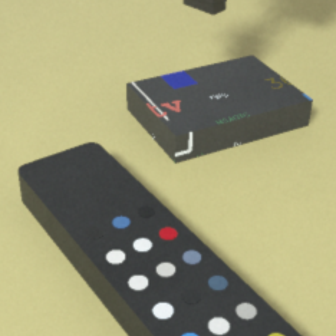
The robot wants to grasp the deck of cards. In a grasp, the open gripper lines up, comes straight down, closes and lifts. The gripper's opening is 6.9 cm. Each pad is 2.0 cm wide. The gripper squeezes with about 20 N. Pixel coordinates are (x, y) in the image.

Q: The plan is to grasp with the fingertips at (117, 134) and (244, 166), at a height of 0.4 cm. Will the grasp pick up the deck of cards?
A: No
